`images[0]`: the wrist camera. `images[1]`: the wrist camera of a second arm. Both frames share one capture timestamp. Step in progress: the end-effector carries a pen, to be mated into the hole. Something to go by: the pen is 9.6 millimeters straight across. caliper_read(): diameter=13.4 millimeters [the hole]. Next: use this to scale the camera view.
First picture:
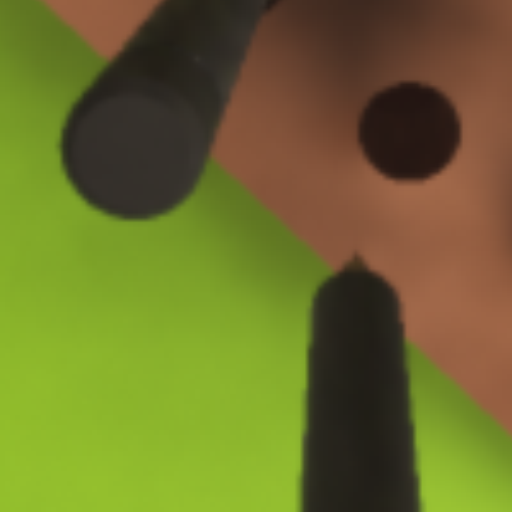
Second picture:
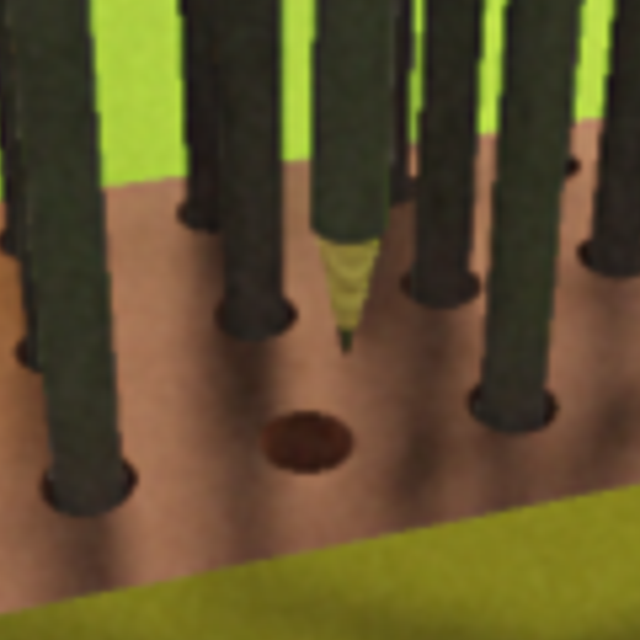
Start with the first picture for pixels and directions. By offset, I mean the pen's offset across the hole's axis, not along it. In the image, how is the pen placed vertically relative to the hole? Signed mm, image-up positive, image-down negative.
-9.8 mm
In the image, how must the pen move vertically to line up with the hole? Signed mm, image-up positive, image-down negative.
+9.8 mm
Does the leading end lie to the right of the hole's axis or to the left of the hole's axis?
Left
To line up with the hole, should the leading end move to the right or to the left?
Right
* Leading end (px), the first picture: (355,258)
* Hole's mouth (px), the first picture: (409,132)
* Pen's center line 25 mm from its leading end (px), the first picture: (356,329)
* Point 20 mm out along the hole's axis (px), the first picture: (415,168)
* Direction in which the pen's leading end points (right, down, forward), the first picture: [-0.01, -0.35, 0.94]
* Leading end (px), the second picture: (345,352)
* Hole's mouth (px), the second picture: (307,441)
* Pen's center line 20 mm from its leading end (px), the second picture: (348,220)
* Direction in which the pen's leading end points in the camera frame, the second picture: [-0.01, 0.89, 0.46]
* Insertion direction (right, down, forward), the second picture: [0.00, 0.89, 0.46]
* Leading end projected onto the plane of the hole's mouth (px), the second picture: (343,497)
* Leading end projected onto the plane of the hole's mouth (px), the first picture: (354,205)
